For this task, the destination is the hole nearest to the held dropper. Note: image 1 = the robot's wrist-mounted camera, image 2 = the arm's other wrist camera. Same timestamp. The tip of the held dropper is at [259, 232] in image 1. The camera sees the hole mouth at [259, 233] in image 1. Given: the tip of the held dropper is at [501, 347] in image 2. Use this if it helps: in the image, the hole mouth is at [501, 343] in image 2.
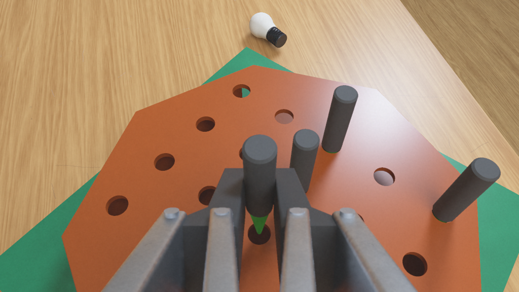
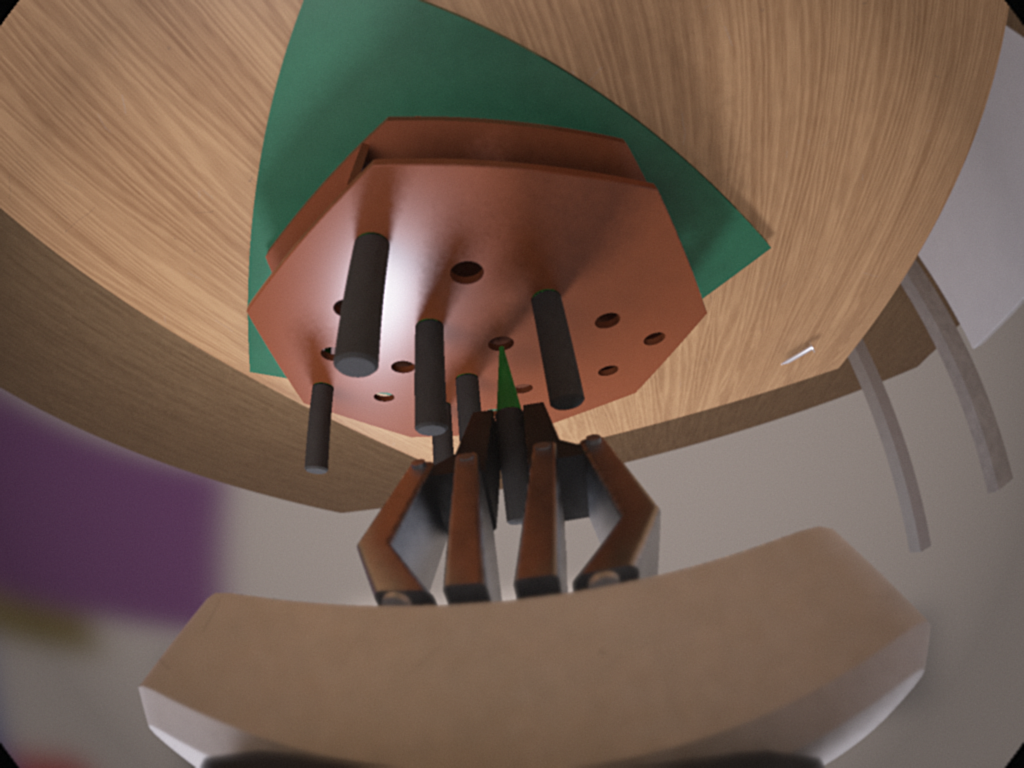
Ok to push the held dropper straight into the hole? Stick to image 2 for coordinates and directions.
Yes. It's lined up and straight, so push it straight in.
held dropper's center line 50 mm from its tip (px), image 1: [259, 188]
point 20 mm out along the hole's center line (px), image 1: [259, 218]
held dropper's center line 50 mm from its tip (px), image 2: [513, 449]
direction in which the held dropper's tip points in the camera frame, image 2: [-0.11, -0.88, 0.45]
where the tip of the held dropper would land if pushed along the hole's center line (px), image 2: [500, 343]
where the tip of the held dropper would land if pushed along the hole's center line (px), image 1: [259, 233]
